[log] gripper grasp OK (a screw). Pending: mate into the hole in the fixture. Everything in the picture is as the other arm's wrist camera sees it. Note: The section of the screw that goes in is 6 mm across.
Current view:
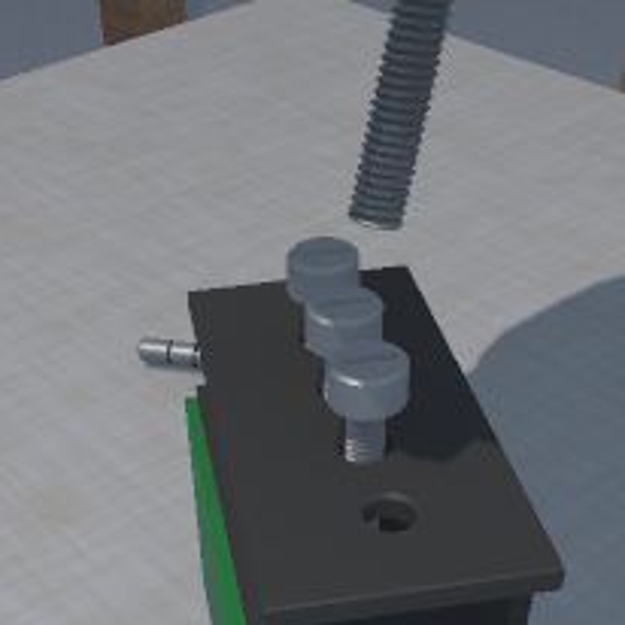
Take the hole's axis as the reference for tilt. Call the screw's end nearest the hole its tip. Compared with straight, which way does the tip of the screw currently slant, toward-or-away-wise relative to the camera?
Toward the camera
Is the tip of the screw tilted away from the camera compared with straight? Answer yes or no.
no
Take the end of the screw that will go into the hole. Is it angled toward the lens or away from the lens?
Toward the lens
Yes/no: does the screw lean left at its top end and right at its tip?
no
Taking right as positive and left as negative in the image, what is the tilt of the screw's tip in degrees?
-11°
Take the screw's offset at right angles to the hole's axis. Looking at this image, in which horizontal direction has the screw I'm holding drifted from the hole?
To the left.
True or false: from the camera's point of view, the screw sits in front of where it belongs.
True
